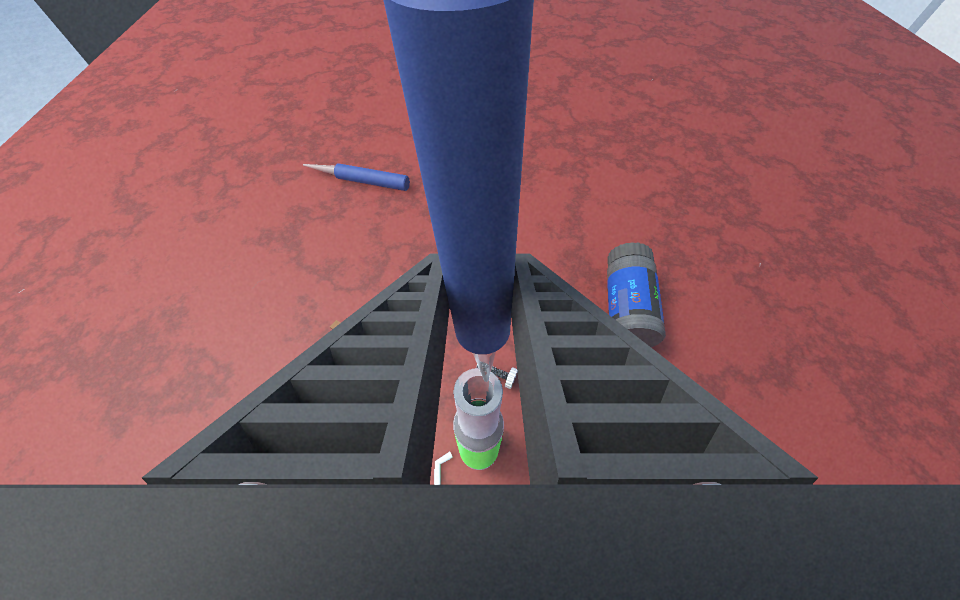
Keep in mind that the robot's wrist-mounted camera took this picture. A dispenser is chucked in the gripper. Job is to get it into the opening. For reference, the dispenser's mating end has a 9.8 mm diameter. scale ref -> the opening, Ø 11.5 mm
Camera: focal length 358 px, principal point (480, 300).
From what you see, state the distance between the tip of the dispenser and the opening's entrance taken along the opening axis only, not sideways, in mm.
3.8 mm

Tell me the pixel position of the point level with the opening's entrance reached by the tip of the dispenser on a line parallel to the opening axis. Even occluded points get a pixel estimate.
(486, 382)

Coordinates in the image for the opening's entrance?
(478, 390)

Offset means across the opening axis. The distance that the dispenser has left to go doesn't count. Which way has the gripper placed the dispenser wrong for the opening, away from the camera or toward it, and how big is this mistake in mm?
Away from the camera, 3.1 mm.

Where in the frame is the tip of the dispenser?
(486, 379)

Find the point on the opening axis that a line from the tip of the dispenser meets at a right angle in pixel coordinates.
(478, 387)

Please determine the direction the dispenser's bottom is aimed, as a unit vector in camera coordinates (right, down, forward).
[0.04, 0.53, 0.85]

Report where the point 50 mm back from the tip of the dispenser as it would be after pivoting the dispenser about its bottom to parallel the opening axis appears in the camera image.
(489, 308)

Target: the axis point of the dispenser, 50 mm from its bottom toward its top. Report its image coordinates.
(481, 309)

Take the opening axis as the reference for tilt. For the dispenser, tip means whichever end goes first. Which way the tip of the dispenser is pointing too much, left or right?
It points too much to the right.

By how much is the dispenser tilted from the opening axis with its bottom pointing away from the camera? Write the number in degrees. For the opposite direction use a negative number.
0
